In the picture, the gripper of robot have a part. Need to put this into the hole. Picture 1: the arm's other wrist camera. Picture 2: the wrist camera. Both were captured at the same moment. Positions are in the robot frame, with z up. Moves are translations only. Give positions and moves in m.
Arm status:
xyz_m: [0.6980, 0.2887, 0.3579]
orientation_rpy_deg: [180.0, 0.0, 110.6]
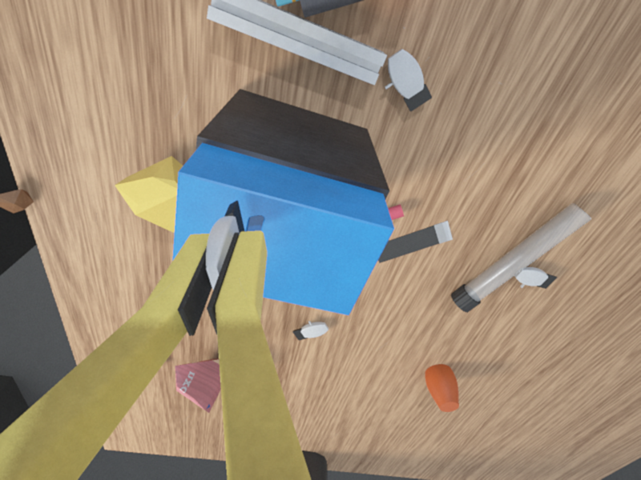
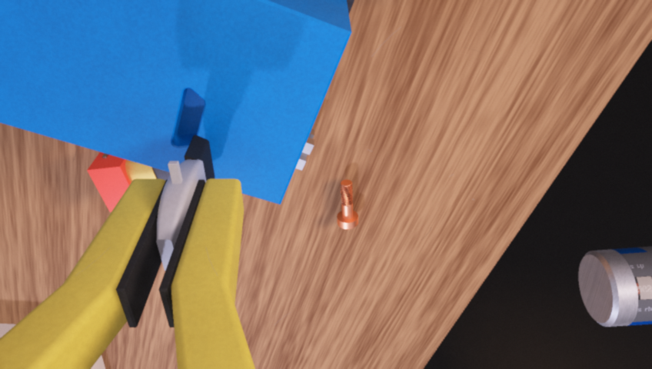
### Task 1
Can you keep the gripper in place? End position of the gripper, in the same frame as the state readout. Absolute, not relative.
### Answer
[0.6980, 0.2887, 0.3579]
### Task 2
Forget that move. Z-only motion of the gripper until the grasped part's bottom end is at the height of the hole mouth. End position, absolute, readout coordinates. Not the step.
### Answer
[0.6980, 0.2887, 0.3548]
